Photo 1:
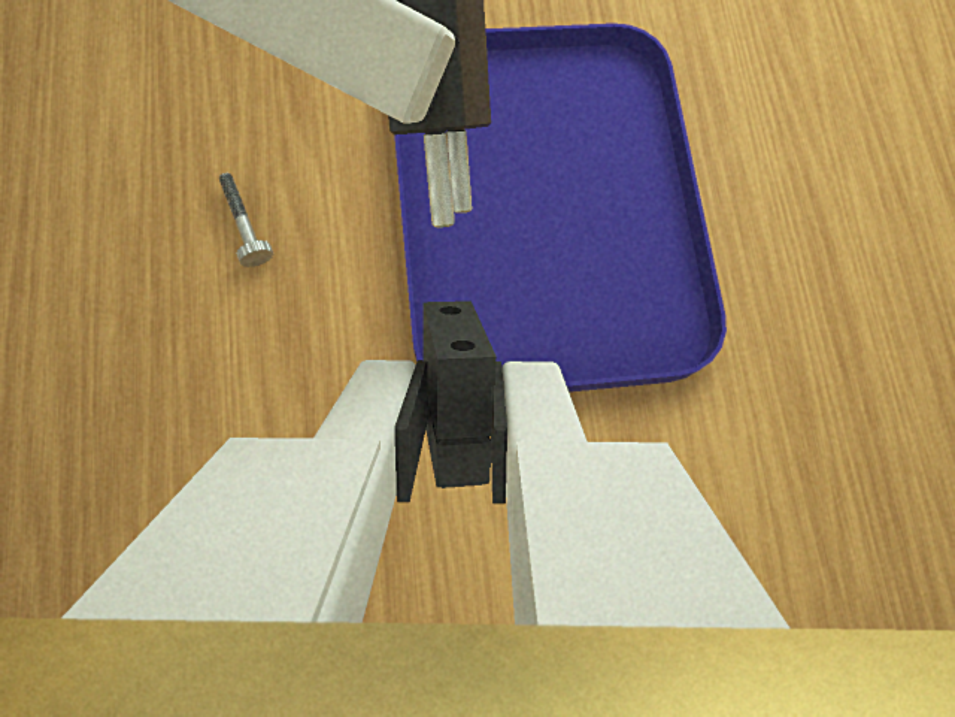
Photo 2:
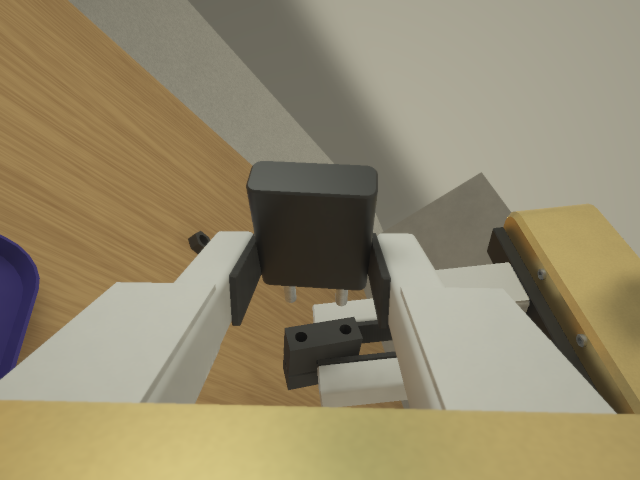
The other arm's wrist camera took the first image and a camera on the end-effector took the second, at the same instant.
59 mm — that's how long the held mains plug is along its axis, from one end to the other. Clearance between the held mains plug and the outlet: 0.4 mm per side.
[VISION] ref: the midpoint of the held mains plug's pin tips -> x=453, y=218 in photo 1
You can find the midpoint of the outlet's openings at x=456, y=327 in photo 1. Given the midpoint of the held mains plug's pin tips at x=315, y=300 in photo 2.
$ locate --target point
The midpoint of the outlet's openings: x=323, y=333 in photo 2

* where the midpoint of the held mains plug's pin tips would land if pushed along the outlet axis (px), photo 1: x=451, y=318
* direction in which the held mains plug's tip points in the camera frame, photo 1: [0.07, 0.94, 0.34]
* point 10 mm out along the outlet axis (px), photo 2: x=325, y=317
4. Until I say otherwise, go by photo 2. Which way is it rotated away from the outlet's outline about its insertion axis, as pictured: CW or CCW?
CW
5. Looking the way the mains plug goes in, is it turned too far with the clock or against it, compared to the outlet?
With it
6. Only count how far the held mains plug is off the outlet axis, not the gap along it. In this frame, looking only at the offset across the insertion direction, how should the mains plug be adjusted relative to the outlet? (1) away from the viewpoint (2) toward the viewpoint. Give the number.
1
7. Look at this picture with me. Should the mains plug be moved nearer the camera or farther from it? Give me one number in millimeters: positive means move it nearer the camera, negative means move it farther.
-2.0 mm
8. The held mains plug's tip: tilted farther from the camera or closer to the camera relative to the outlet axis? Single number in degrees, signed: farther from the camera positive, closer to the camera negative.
7
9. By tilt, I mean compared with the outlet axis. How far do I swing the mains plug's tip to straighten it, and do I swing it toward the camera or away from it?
7°, toward the camera
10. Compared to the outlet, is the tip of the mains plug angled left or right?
Right.
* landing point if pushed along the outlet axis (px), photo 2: x=312, y=335
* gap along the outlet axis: 0.0219 m
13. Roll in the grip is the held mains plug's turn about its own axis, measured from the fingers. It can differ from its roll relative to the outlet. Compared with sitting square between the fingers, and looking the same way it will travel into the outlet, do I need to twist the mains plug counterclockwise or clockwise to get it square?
counterclockwise
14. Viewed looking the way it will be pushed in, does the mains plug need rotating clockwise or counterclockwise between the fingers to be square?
counterclockwise
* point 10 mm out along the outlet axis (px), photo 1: x=457, y=282
